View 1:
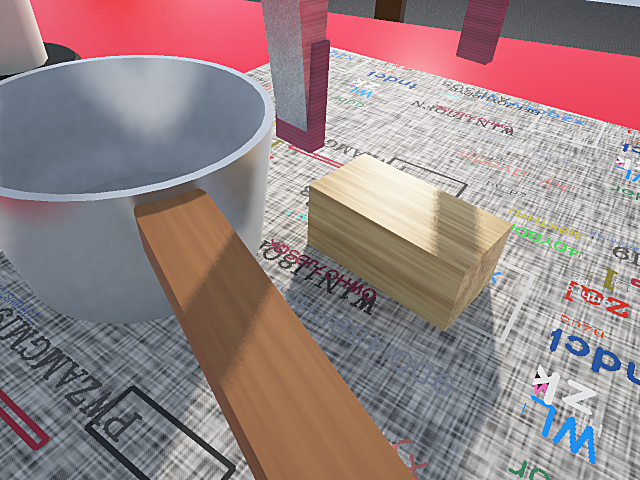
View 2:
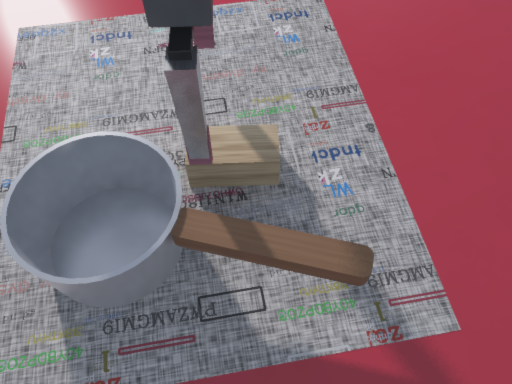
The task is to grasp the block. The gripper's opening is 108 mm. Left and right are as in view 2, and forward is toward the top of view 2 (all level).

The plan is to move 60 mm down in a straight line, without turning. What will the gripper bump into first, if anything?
Nothing
